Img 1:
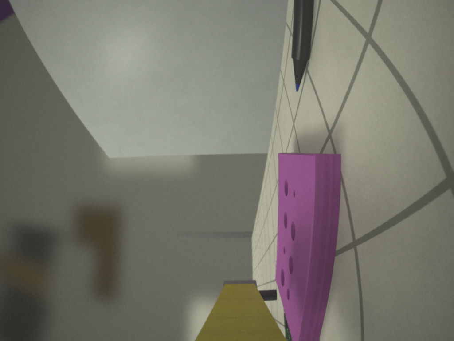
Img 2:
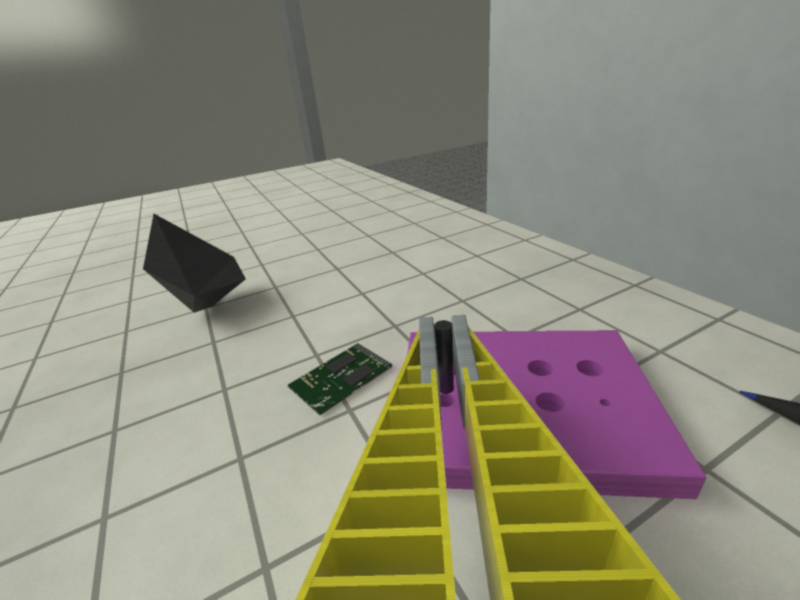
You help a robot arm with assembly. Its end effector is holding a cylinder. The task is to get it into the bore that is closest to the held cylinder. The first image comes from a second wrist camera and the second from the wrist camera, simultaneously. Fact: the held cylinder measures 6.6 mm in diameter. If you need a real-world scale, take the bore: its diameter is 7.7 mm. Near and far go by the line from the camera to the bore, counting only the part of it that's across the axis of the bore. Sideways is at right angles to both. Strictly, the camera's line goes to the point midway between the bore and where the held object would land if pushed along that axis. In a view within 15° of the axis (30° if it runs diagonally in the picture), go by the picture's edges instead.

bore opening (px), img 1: (288, 294)
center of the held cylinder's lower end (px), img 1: (276, 294)
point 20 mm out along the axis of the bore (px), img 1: (254, 296)
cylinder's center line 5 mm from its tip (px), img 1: (267, 295)
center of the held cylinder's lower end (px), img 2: (445, 388)
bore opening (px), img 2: (444, 400)
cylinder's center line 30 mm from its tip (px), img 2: (443, 325)
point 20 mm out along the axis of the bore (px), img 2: (443, 362)
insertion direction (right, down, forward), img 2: [0.09, 0.86, 0.50]
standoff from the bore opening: 7.4 mm
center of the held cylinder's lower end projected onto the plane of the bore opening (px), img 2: (446, 401)
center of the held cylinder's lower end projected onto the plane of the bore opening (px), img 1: (288, 294)
